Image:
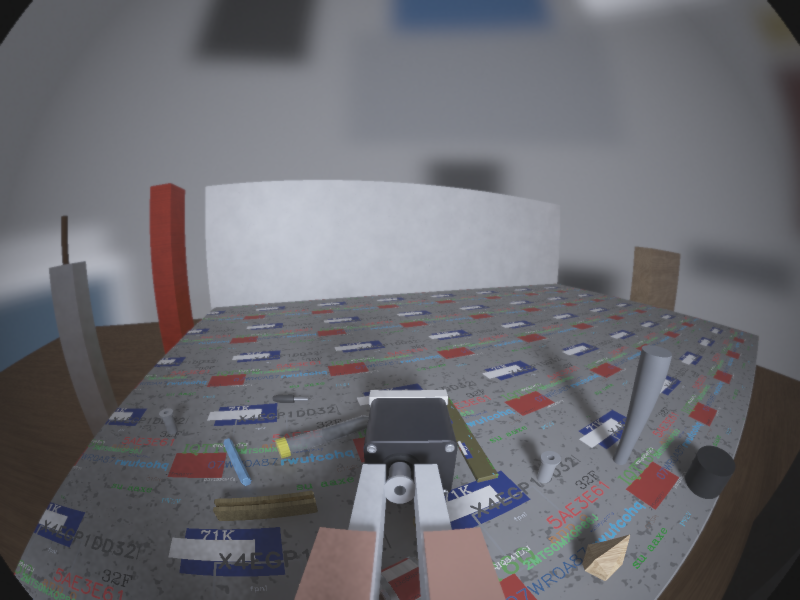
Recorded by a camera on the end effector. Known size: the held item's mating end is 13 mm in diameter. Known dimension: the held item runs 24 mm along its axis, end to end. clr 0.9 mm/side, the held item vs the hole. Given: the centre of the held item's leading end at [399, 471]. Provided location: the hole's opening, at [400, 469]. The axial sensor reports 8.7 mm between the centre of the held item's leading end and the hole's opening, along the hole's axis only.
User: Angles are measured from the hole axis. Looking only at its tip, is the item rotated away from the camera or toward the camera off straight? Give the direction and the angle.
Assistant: Away from the camera, 18°
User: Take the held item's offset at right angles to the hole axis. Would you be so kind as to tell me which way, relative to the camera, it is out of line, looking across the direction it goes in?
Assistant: Toward the camera
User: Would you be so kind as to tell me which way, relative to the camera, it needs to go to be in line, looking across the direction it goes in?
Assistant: Away from the camera
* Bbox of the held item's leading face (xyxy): [389, 462, 410, 479]
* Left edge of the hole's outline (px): [389, 469]
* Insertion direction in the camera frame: [0.00, -0.21, 0.98]
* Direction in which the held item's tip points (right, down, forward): [0.00, 0.11, 0.99]
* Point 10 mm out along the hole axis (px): [400, 480]
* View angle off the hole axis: 45°
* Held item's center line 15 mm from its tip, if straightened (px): [399, 488]
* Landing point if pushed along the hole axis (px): [399, 461]
